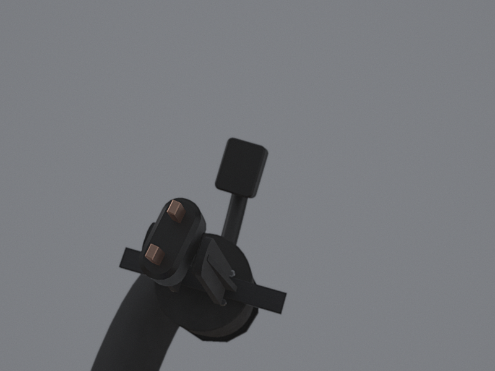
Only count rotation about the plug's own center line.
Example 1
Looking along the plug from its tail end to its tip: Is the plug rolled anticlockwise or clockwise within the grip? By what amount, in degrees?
8° anticlockwise
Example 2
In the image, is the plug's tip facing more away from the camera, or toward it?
toward
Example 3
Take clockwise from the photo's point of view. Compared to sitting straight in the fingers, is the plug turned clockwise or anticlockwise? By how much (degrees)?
8° clockwise
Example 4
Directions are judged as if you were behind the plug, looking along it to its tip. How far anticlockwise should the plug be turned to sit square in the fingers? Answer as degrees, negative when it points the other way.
-8
